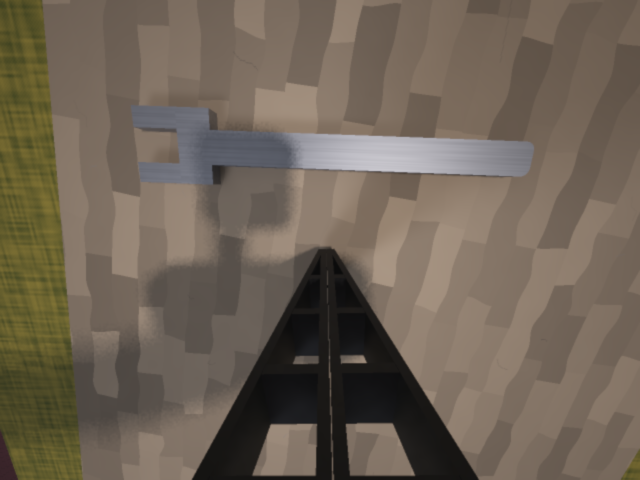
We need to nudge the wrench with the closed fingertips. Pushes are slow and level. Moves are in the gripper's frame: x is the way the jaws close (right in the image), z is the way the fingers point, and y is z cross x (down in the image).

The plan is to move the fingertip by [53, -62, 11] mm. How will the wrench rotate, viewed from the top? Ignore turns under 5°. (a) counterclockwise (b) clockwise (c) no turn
a

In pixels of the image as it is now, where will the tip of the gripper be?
[443, 124]
